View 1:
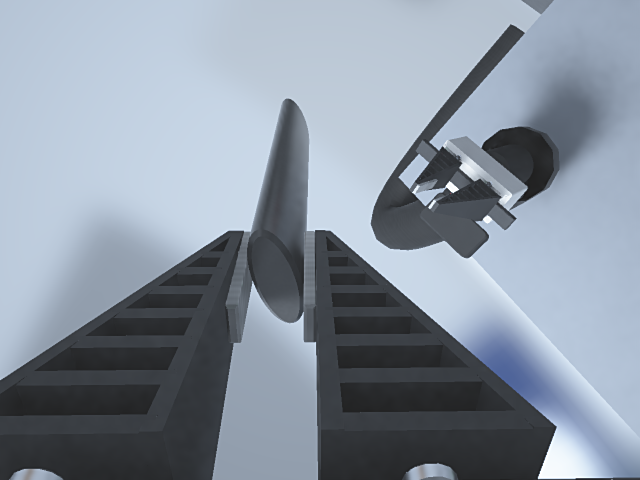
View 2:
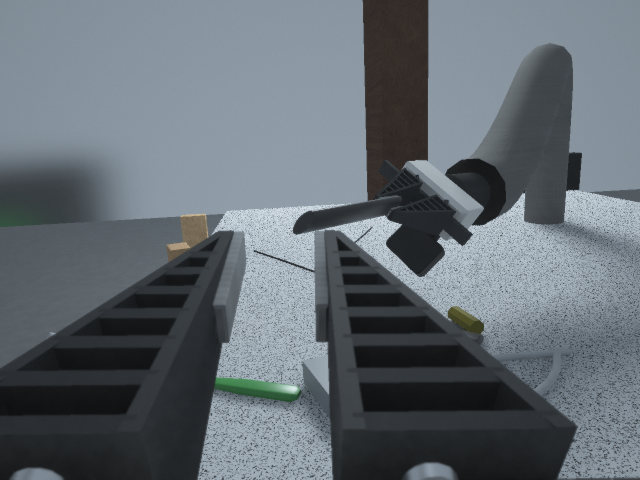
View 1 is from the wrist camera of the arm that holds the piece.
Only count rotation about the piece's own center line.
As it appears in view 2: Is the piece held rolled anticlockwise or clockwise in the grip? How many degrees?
Clockwise, 15°
